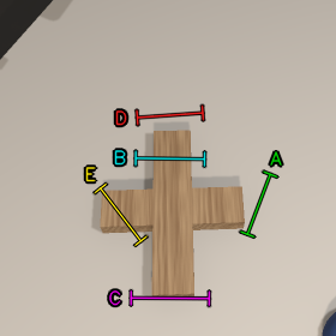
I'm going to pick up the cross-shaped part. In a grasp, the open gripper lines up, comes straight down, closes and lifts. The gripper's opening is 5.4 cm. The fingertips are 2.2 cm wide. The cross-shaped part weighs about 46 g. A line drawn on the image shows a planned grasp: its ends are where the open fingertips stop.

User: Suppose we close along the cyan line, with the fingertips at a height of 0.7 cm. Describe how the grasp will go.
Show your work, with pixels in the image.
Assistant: Open fingertips: [135, 158] and [204, 159]
Way in: clear.
The fingers overlap it by 0.6 cm from their tips.
Width at the pads: 2.9 cm
Once gripped, the pads press on it head-on.
Weight: about 46 g
Center of mass: [173, 209], 4.4 cm horizontally from the middle of where it's gripped
The pads can hold that.
Answer: It's held firmly, and lifts cleanly.
